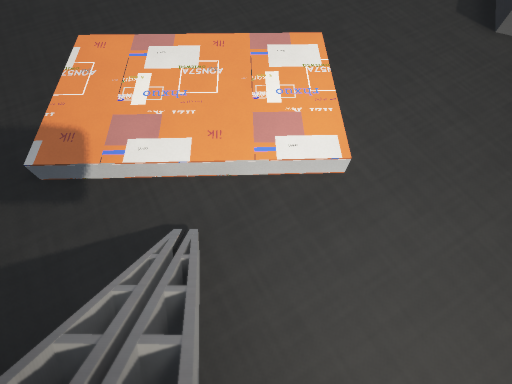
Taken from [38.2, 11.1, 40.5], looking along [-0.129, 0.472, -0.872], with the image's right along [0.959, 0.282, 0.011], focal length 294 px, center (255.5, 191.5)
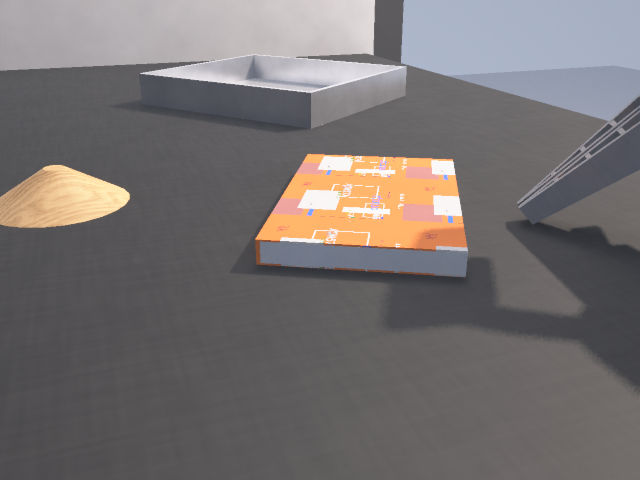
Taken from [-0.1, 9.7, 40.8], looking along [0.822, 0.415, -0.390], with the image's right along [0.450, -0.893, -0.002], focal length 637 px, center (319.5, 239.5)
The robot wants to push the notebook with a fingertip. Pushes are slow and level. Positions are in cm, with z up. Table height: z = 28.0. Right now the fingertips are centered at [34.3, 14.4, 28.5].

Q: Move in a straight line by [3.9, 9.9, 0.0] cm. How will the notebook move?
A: It slides, and turns counterclockwise by about 25° (seen from above).
